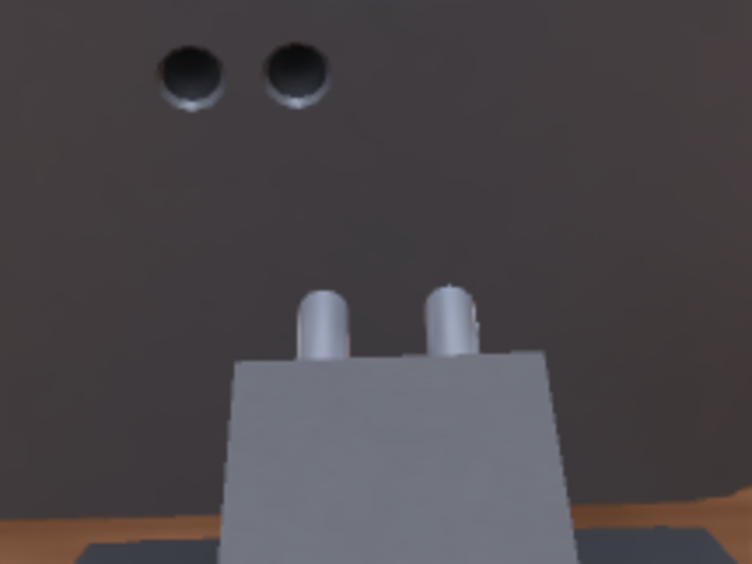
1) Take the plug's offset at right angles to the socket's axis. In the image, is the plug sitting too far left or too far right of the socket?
Right
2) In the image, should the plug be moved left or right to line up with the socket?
Left
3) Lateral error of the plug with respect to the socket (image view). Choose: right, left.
Right
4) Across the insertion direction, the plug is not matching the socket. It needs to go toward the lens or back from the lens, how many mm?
Toward the lens, 1.5 mm.
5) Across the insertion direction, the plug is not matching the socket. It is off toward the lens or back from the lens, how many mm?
Back from the lens, 1.5 mm.
